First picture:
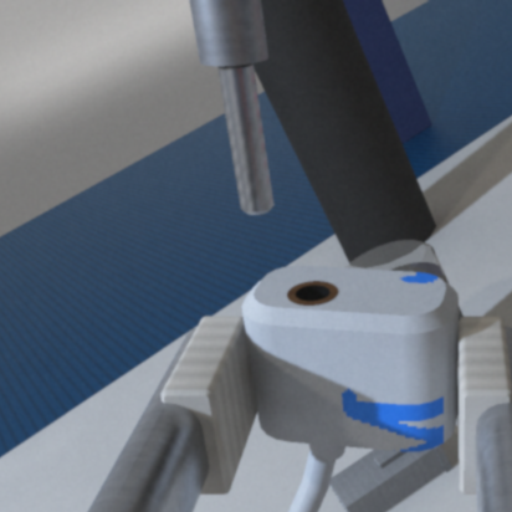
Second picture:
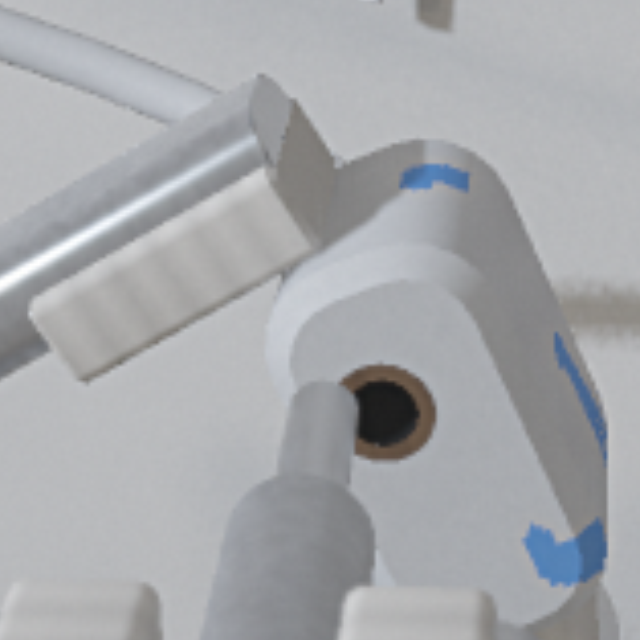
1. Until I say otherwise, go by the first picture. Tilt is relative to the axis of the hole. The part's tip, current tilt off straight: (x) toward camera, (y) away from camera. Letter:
x
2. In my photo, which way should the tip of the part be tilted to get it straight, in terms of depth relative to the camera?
Away from the camera
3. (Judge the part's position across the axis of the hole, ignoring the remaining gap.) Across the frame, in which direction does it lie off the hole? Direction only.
left
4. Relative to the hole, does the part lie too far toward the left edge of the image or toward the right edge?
It lies too far toward the left edge.
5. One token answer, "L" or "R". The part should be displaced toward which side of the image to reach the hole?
R
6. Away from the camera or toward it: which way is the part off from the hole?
away
